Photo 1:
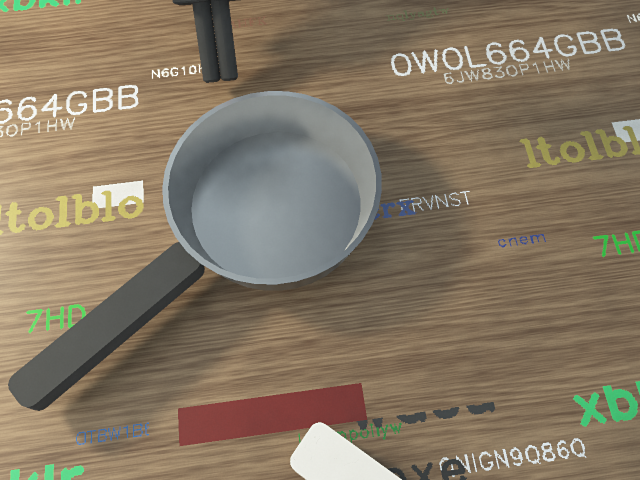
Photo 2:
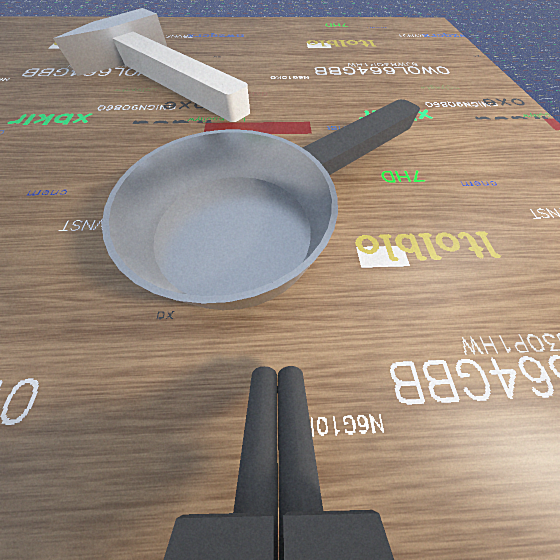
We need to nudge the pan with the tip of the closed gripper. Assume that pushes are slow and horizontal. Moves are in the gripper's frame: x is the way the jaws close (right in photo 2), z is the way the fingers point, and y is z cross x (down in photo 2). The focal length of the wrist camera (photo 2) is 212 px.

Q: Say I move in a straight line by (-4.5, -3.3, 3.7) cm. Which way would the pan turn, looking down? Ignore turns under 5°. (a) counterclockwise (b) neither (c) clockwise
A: c
